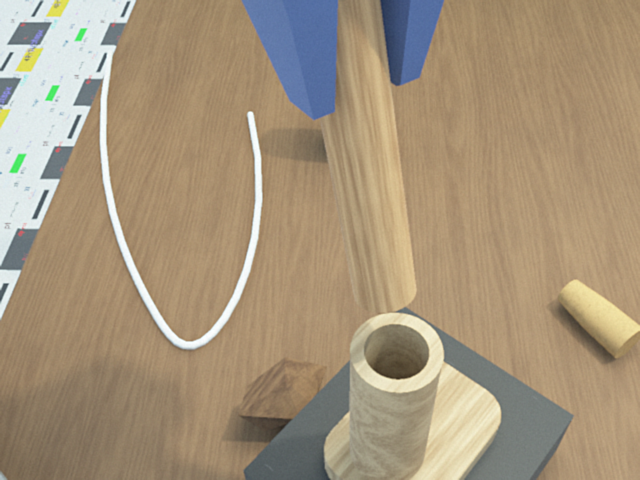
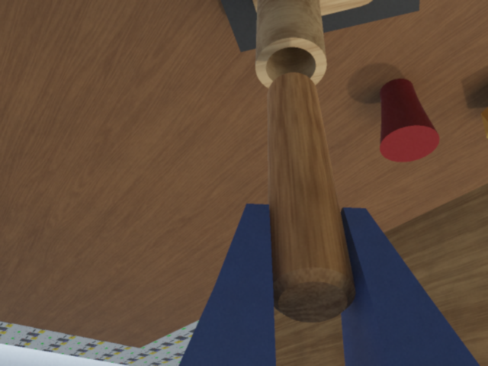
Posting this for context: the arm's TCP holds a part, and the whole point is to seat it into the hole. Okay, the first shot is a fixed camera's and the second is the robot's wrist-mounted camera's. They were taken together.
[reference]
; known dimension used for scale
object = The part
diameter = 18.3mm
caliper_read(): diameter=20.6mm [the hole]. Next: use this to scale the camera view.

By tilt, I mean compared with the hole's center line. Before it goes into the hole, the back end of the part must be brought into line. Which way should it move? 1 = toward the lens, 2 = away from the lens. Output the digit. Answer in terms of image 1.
1
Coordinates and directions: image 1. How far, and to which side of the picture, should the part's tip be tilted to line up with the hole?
10.1° to the left
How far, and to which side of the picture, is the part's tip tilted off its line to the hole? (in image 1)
10.1° to the right
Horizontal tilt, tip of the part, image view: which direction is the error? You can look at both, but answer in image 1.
Right
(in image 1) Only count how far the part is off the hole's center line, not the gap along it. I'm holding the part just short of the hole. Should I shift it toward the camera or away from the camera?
I should shift it toward the camera.
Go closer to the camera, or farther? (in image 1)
Closer.
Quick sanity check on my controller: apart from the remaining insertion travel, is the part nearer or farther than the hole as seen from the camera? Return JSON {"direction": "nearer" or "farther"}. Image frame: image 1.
{"direction": "farther"}
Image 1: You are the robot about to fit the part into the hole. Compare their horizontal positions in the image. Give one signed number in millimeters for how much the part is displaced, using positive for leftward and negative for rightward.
+5 mm
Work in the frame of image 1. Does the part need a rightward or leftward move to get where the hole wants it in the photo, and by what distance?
Rightward, 5 mm
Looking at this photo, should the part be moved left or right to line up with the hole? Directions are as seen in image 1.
It should be moved right.
